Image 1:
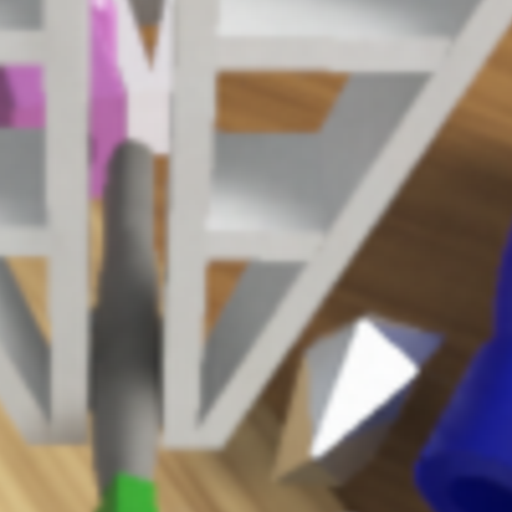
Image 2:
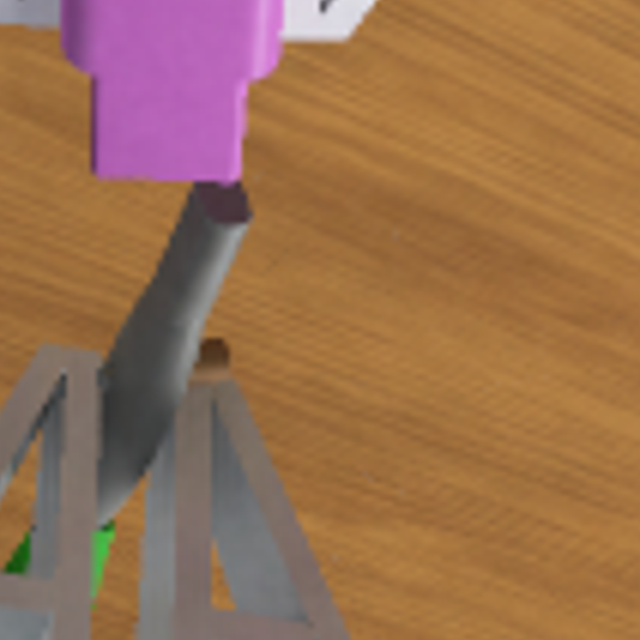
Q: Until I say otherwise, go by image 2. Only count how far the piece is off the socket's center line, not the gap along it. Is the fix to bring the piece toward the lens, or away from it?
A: Away from the lens, 2 mm.

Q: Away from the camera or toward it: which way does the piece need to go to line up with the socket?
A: away

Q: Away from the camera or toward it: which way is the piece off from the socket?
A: toward

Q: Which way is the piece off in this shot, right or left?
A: It's off to the right.

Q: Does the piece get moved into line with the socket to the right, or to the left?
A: left

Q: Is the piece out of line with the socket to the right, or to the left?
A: right

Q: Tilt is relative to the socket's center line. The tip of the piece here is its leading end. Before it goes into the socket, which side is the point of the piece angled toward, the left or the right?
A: It's angled toward the right.
